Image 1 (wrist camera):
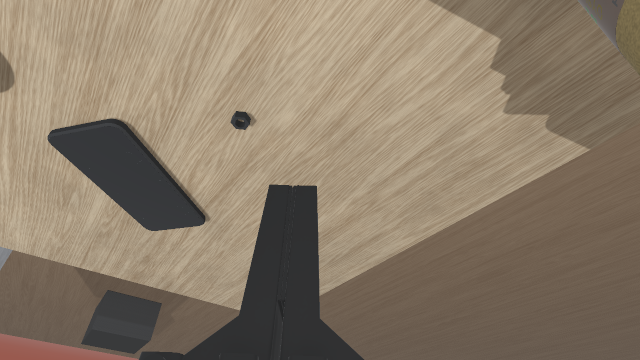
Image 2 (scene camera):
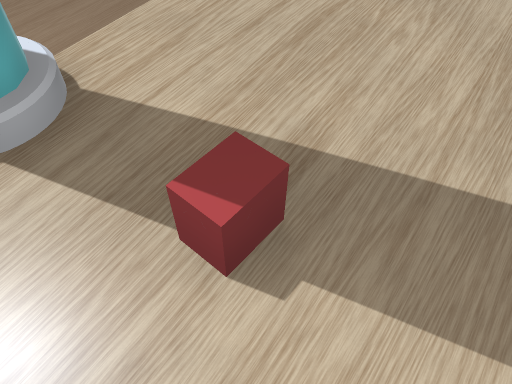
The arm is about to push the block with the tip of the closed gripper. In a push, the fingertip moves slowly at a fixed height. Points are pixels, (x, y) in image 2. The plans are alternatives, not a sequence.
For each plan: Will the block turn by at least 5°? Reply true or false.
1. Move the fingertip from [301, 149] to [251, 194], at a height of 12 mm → false
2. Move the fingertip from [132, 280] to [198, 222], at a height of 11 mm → true
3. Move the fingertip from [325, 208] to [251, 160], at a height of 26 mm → true
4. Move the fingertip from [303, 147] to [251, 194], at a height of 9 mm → false
